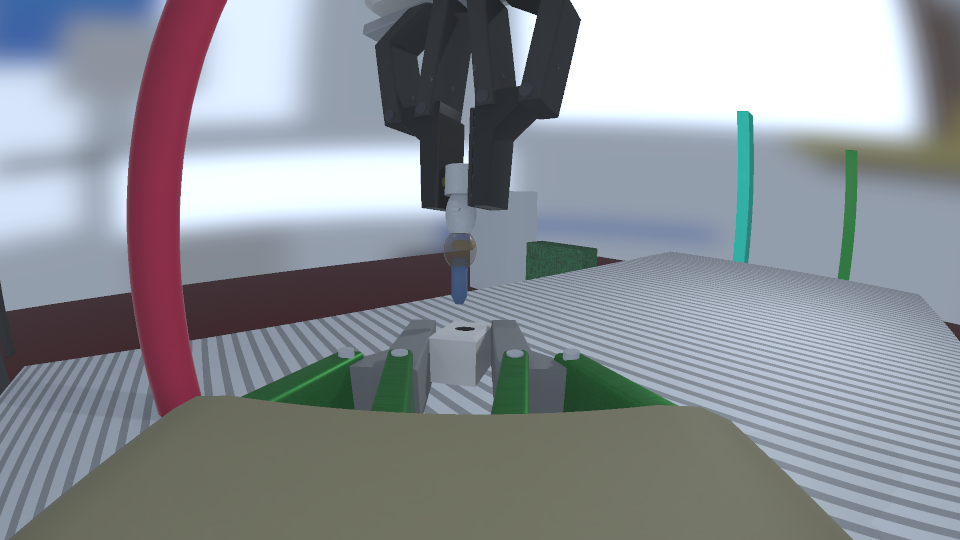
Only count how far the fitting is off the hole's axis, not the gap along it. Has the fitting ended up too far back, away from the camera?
Yes
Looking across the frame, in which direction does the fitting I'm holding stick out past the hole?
To the left.
